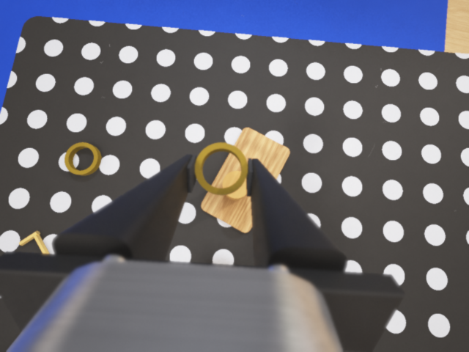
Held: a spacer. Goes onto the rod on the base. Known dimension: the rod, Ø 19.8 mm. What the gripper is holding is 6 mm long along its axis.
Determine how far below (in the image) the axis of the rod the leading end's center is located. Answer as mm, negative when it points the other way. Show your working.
Leading end at (221, 170), rod at (236, 184)
Gap along the axis ≈ 40.1 mm
Pushed straight on, it lands at (224, 180)
Its miss has a component of 4.4 px up in the image
Scale that way ≈ 1.39 px/mm
Offset = 4.4 / 1.39 = 3.2 mm
So: -3.2
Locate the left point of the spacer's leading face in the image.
(196, 170)
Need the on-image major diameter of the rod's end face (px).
28 px
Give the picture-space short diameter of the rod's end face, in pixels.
27 px
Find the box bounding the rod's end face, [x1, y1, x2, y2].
[222, 170, 250, 198]
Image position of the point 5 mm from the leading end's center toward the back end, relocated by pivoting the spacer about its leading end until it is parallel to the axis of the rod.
(221, 168)
